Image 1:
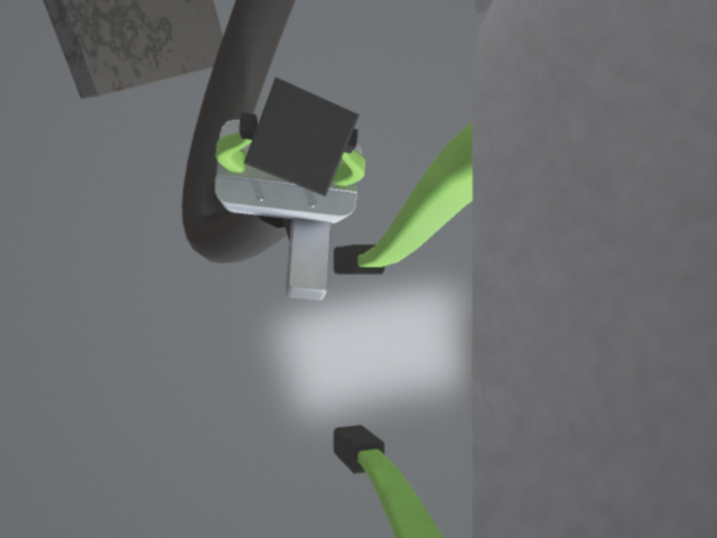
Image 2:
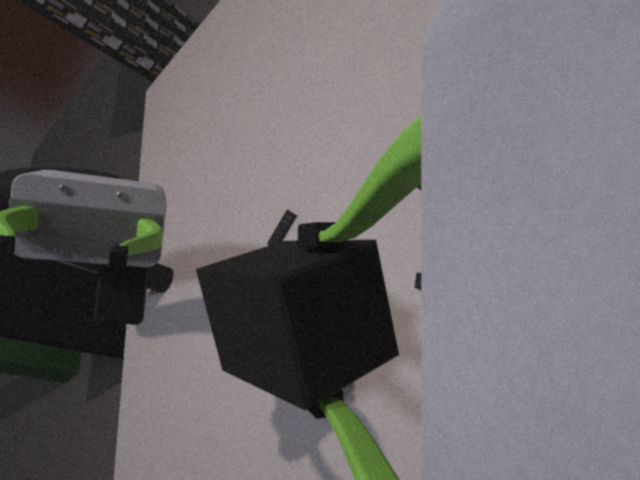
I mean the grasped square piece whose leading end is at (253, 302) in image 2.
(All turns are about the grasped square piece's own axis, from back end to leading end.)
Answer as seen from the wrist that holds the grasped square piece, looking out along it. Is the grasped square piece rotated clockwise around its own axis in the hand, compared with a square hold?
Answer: No
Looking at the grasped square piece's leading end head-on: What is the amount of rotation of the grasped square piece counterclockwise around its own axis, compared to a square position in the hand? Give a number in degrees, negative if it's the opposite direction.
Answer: -15
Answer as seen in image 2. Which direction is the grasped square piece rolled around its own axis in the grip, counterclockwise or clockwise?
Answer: Counterclockwise
